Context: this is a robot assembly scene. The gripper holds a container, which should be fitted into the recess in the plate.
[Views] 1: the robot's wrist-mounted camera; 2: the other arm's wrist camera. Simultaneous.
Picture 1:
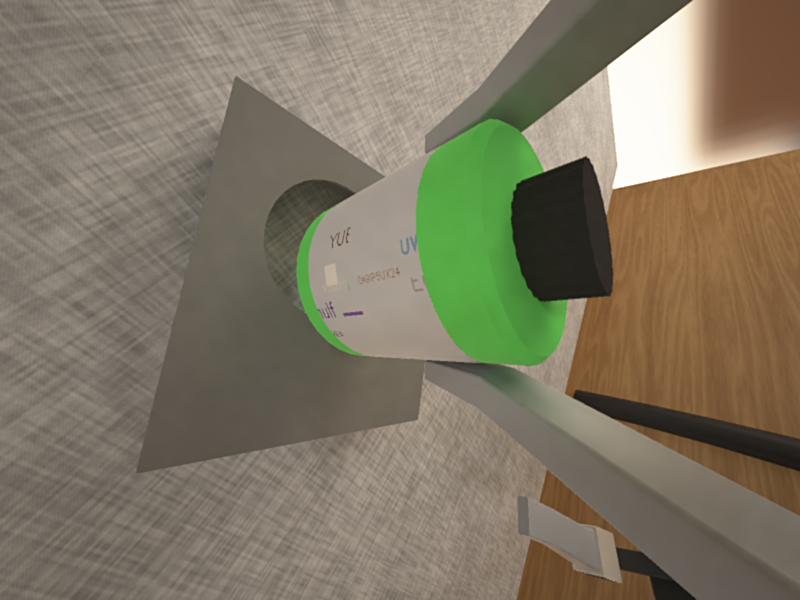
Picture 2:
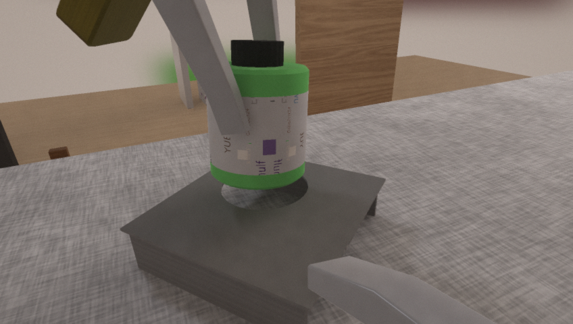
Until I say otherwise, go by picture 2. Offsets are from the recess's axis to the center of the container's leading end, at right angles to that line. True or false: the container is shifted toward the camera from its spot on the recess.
True
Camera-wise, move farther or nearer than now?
Farther
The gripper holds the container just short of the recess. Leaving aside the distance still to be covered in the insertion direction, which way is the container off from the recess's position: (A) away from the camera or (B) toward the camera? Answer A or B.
B
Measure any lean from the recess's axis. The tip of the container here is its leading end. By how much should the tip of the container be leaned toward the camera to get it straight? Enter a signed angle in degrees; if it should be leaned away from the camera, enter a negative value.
-5°
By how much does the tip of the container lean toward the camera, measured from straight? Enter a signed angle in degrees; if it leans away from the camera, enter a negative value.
5°
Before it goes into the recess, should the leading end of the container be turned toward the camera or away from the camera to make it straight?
away
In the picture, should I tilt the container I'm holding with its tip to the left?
No
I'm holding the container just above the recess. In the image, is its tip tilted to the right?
No
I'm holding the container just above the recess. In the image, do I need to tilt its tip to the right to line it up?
Yes
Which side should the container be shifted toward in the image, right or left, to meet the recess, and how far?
Right, 3.5 mm
